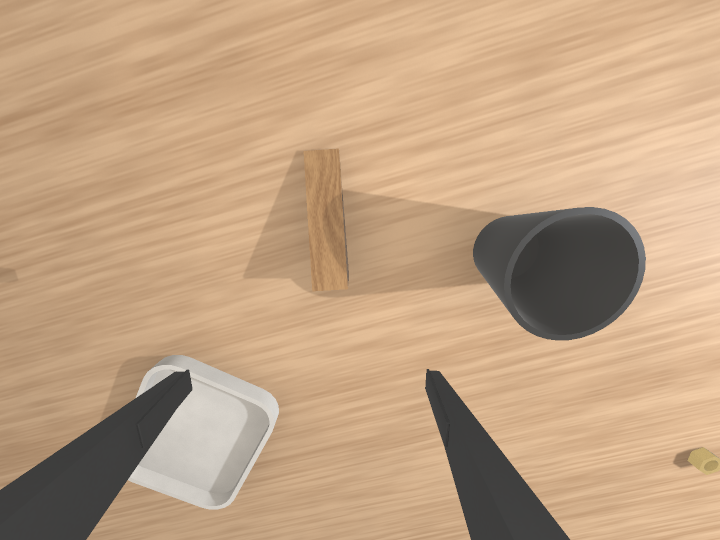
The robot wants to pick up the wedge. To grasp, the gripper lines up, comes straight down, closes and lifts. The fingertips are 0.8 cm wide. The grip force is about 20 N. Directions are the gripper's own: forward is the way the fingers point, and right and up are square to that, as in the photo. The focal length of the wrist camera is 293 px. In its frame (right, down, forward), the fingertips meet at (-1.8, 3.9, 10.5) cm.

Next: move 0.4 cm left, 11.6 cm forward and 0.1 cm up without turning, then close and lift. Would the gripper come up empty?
No

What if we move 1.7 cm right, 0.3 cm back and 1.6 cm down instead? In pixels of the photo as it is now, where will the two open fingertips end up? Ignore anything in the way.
(241, 421) and (471, 420)

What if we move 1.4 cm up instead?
(184, 343) and (428, 343)

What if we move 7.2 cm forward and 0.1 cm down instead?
(257, 305) and (398, 304)

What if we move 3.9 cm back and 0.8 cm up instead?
(88, 459) and (466, 457)

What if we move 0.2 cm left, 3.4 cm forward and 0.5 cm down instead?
(228, 343) and (405, 342)

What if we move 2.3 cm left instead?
(126, 379) and (361, 378)

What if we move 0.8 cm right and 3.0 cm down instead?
(223, 446) and (441, 445)

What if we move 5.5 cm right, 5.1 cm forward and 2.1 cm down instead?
(349, 353) and (503, 353)
